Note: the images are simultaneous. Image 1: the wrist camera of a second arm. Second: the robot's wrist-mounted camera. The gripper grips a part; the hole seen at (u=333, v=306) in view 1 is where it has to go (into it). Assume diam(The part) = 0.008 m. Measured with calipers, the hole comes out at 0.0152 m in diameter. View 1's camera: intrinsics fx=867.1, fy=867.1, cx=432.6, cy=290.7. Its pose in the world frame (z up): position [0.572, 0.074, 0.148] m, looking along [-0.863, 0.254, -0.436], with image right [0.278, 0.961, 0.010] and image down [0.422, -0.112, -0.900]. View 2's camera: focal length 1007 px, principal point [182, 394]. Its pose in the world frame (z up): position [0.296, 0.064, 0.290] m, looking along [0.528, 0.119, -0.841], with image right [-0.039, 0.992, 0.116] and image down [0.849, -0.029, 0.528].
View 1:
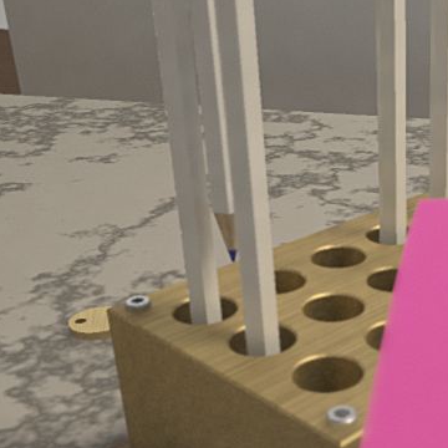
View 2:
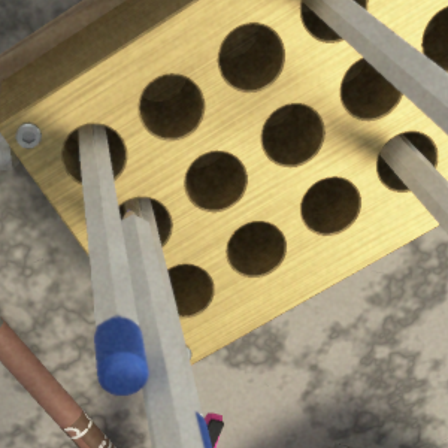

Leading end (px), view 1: [233, 261]
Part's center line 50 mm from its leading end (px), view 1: [210, 35]
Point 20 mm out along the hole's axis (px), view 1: [330, 230]
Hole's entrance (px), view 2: [215, 182]
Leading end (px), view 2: [129, 210]
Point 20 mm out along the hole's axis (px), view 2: [228, 212]
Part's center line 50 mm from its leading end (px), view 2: [147, 302]
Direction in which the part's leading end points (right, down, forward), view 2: [-0.12, -0.51, 0.85]
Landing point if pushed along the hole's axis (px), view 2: [124, 187]
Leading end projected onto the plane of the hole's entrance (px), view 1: [239, 320]
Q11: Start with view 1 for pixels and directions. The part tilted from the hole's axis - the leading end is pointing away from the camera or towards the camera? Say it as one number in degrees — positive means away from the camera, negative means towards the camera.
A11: -1
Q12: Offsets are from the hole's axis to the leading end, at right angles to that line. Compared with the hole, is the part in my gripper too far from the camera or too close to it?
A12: It's too close to the camera.
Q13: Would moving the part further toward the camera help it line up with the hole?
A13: No
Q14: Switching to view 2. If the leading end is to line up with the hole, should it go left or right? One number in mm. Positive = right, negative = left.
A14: 22.1
